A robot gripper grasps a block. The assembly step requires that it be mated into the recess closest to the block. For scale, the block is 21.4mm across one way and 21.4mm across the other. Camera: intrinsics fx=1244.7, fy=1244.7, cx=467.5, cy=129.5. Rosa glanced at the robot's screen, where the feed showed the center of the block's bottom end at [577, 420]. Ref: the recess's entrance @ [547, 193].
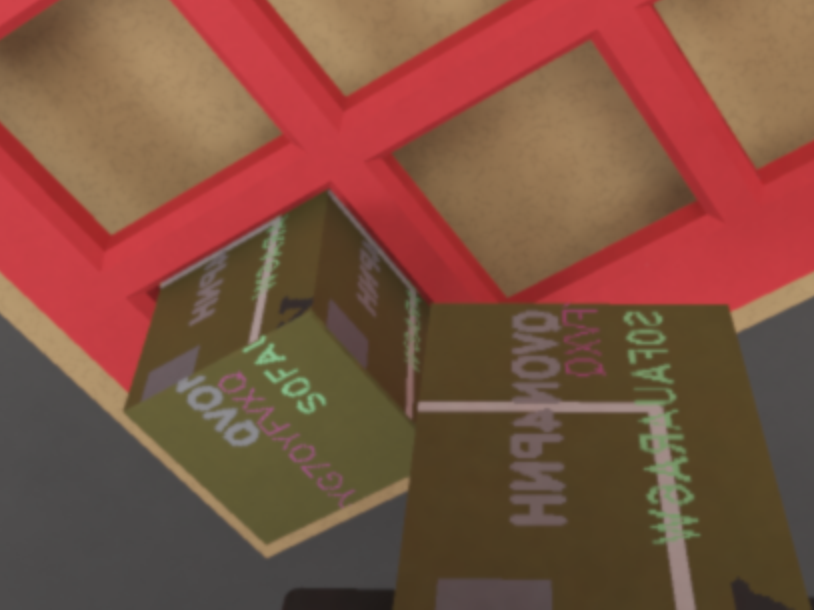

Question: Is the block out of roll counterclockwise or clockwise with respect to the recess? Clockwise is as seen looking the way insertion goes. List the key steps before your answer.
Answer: Across its leading end, its midline runs from [436, 419] to [719, 421]
Matched to the recess, that would run from [459, 477] to [702, 360]
So it's rolled about 31° clockwise
Answer: Clockwise
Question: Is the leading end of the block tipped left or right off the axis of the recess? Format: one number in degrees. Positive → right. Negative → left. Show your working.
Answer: Leading end at [577, 420]
10 mm back along its center line: [582, 513]
If it were straight, that would be at [590, 524]
The difference has a component of 6.5 px left
At about 14.56 px/mm, that's 6.5 / 14.56 = 0.4 mm
Its back end leans asin(0.4 / 10) = 2° that way, so its leading end points right
Answer: 2
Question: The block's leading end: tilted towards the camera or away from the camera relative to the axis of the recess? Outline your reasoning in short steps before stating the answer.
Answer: If it were straight, the block would be seen about 44° from end-on
It's seen about 38° from end-on
Its back end leans 44 - 38 = 6° towards the camera, so its leading end points away from the camera
Answer: Away
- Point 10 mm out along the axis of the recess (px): [556, 255]
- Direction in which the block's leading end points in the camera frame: [0.04, -0.42, 0.91]
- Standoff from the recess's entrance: 30.9 mm
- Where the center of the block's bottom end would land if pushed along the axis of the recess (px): [547, 193]
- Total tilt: 7 deg
